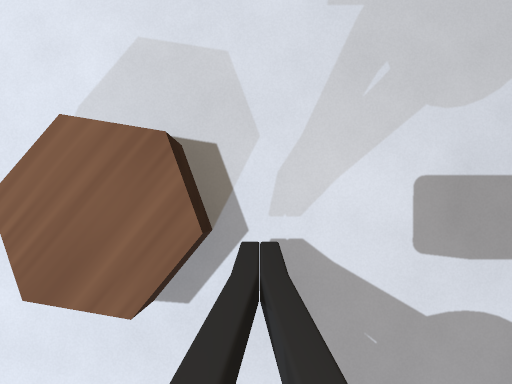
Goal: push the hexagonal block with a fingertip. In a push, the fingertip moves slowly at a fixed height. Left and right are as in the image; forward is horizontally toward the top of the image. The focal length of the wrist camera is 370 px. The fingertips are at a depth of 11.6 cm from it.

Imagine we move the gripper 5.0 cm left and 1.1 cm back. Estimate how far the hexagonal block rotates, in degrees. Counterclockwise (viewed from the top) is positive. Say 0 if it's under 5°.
-29
